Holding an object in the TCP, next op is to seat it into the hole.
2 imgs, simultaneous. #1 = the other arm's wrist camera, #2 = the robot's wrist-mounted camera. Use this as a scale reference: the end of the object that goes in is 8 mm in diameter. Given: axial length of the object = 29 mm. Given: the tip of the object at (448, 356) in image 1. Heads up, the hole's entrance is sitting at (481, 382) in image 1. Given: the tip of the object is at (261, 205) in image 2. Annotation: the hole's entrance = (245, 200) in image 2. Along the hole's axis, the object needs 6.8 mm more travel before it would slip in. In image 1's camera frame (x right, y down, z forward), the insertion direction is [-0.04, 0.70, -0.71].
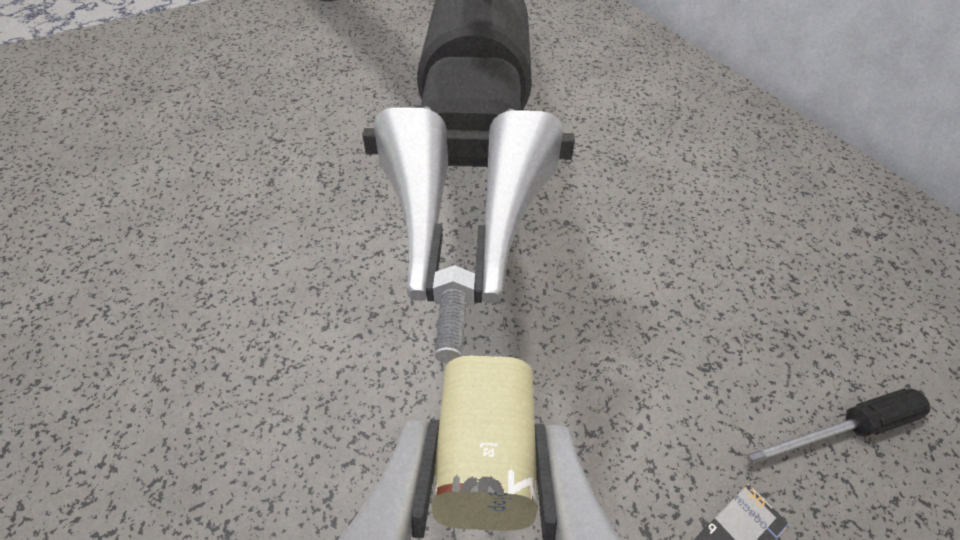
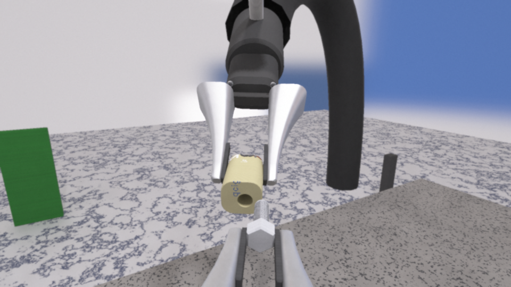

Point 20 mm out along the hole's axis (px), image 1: (483, 325)
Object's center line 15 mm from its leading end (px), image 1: (452, 314)
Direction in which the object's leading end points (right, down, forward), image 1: [-0.04, 0.75, -0.66]
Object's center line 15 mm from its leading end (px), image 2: (261, 222)
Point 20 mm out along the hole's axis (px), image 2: (242, 223)
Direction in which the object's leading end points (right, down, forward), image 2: [0.04, -0.32, 0.95]
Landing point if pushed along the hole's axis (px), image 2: (262, 198)
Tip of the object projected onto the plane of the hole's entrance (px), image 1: (445, 377)

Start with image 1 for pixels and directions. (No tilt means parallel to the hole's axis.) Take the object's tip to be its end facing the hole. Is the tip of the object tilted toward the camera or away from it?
away

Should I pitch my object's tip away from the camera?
No.

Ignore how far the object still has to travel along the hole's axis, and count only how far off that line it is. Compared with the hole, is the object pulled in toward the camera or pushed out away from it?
Pulled in

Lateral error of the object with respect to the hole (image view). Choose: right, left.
Left

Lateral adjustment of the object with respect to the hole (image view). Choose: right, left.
Right
